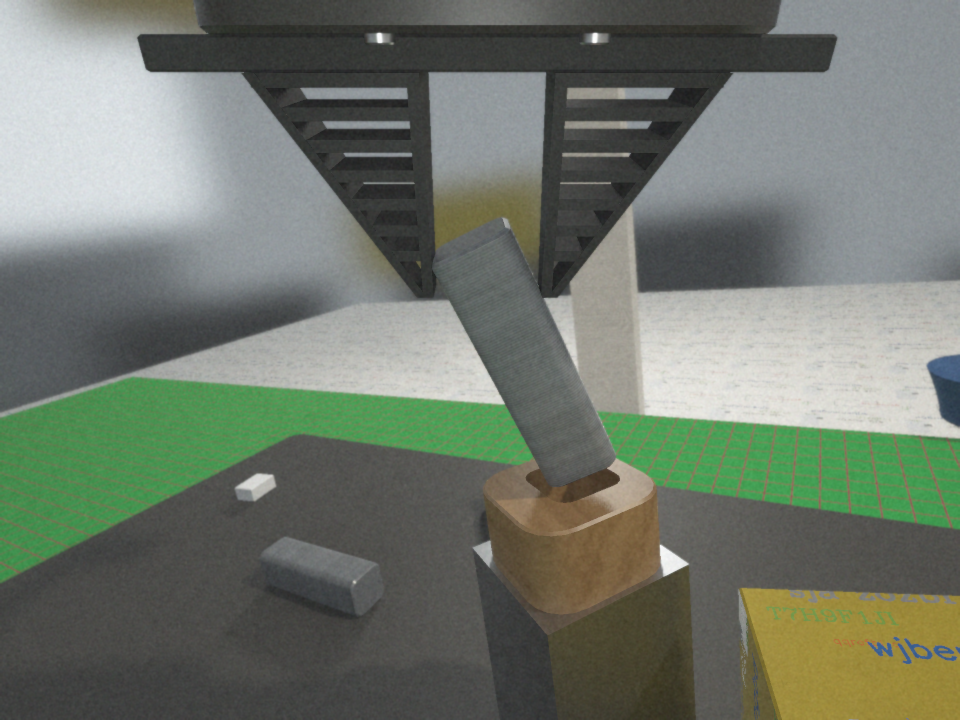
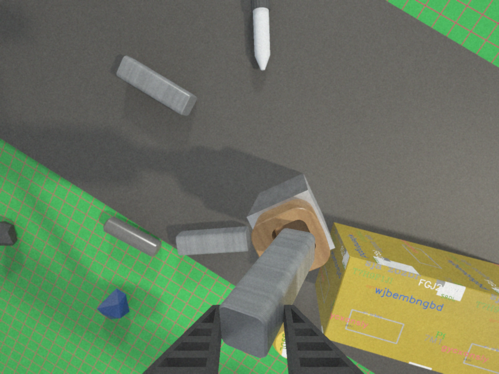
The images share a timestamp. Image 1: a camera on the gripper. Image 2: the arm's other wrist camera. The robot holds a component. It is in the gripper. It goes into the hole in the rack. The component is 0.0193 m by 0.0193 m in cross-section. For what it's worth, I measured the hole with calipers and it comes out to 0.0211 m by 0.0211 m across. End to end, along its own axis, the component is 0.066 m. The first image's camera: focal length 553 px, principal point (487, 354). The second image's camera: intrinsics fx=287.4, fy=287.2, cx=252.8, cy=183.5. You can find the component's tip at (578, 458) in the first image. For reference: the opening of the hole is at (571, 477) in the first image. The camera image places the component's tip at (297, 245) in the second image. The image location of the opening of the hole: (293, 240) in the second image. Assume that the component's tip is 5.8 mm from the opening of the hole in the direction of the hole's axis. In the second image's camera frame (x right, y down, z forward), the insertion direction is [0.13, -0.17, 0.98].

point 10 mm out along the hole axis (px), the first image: (568, 444)
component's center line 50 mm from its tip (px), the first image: (498, 298)
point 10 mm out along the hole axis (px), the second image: (293, 247)
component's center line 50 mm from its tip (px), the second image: (259, 303)
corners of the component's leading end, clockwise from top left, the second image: (283, 228), (314, 234), (312, 262), (282, 255)
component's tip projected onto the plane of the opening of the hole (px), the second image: (297, 241)
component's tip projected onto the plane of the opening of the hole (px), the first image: (580, 477)
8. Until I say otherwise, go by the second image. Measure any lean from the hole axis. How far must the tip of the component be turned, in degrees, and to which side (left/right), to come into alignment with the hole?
19 degrees, left
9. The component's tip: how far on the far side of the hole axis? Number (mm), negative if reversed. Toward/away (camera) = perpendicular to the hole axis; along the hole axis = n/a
0.5
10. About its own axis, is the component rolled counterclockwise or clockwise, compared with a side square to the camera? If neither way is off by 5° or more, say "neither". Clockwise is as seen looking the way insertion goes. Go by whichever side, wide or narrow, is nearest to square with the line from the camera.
counterclockwise
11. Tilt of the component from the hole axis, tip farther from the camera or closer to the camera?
closer
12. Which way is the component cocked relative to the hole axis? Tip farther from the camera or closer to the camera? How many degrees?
closer, 7°
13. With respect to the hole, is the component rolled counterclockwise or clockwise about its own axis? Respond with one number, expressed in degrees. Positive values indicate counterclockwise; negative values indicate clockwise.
-27
